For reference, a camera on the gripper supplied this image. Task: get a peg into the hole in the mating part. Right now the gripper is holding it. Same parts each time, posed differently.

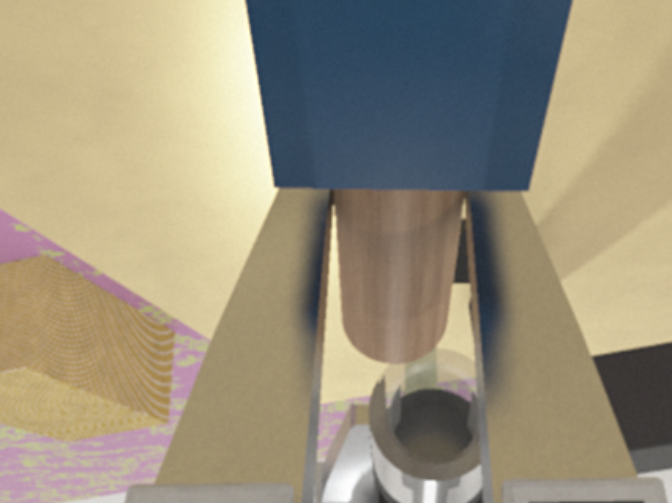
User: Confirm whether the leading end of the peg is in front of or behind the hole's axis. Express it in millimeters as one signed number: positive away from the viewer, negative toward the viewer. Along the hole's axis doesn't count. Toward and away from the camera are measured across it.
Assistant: 3.2
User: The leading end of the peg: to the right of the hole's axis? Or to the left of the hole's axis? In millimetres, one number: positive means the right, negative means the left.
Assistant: -8.9
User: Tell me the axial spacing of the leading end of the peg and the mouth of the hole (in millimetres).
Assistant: 37.5

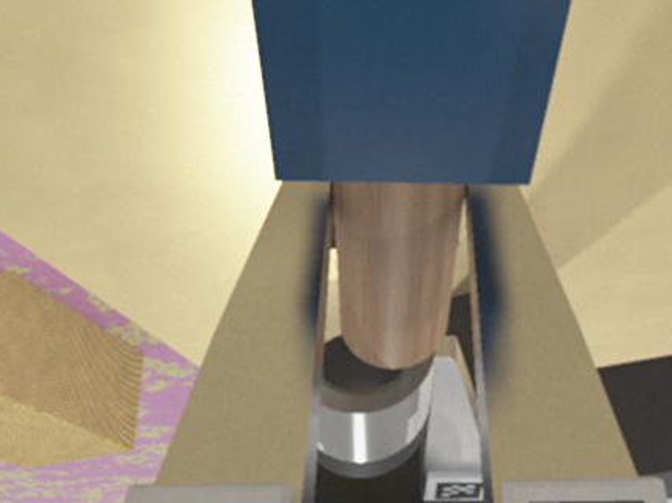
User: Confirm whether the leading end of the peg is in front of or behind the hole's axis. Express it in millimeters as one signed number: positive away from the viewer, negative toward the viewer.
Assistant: -1.1
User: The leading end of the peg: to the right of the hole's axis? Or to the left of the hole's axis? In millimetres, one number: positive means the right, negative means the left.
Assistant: 6.3
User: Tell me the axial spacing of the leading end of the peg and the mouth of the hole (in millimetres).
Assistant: 7.8

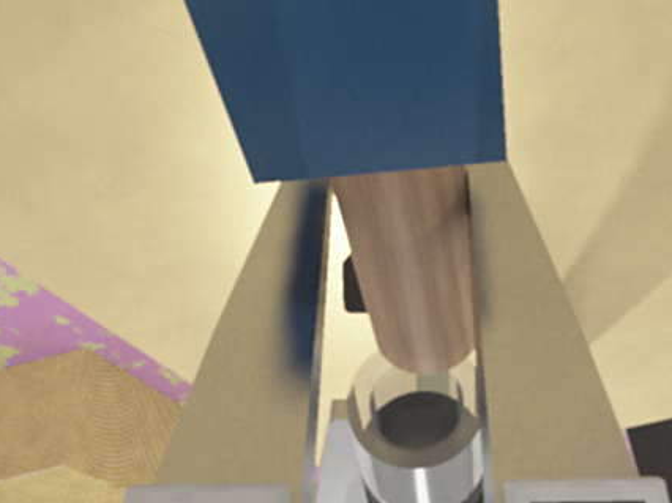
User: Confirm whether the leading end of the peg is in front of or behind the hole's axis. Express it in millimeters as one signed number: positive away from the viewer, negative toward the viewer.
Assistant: -2.4
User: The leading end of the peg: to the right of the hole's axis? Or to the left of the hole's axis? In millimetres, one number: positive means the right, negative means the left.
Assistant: 4.0
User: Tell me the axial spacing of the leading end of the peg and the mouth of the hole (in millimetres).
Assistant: 29.4

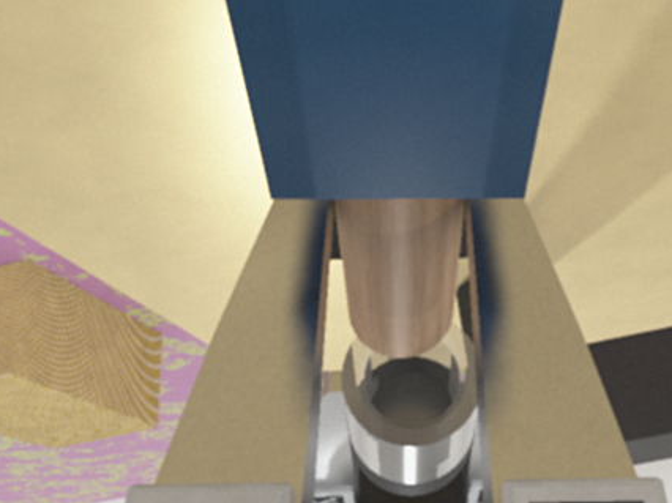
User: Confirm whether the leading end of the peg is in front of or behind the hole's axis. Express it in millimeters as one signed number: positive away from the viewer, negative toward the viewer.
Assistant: 2.7
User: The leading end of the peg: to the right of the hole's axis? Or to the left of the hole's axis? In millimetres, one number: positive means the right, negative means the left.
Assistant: -2.2
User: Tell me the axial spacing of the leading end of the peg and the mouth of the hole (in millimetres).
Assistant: 22.6

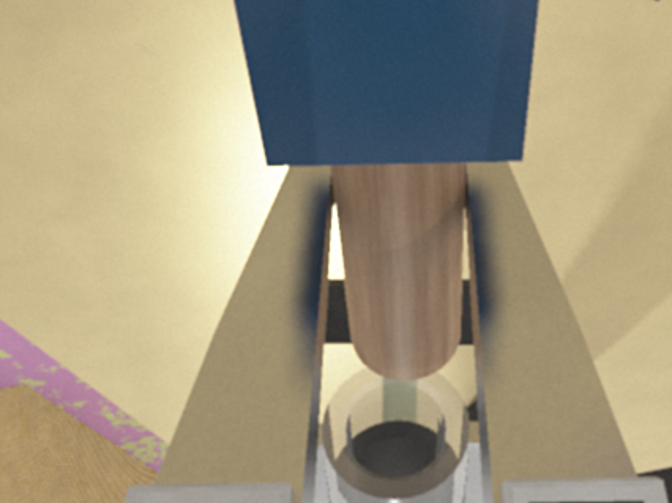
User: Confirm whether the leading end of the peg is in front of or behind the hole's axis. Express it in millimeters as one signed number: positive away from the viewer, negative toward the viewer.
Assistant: 2.9
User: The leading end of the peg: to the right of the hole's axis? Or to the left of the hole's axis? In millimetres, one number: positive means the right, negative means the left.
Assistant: 2.2
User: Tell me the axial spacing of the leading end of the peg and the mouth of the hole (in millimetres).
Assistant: 25.5

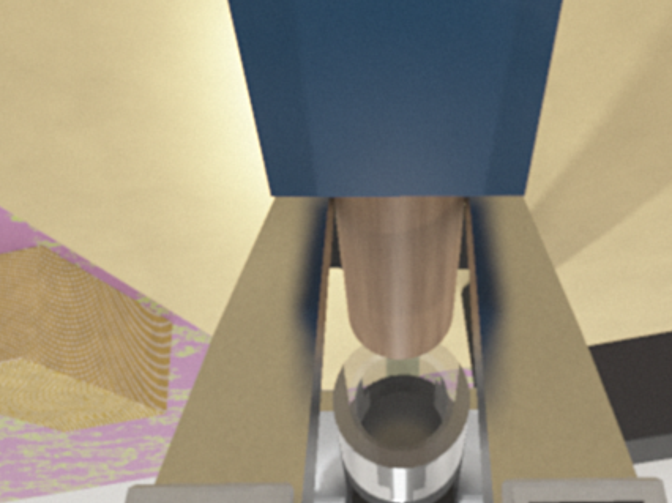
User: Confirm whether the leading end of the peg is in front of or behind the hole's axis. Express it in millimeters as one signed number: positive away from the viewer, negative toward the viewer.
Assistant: 4.6
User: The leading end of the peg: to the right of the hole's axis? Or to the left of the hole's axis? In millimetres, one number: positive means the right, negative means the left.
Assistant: 0.1
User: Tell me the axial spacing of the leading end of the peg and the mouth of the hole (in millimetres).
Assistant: 29.8

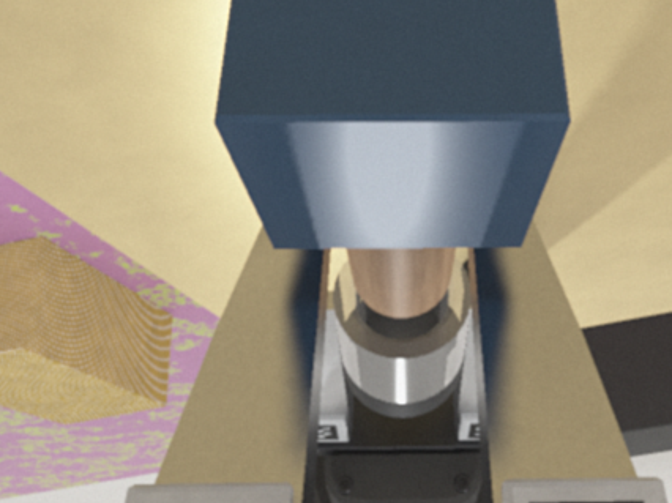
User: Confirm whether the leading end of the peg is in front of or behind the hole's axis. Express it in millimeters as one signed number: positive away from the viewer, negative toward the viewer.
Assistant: -2.0
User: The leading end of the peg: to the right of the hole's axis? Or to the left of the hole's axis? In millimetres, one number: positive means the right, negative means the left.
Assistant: 0.0
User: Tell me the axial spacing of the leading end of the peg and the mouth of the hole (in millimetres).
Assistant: 13.1

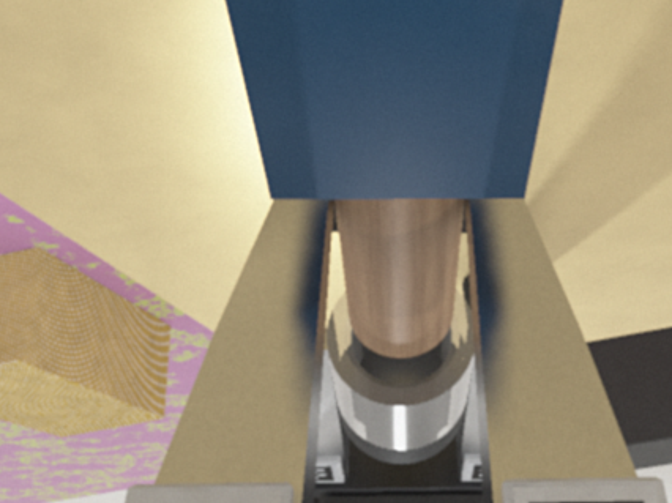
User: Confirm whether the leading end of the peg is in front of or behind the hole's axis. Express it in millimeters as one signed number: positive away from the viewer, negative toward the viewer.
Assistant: 0.0
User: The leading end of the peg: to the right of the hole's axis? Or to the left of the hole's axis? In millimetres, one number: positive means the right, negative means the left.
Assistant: 0.0
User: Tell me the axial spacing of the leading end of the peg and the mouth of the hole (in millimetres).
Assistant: 8.4
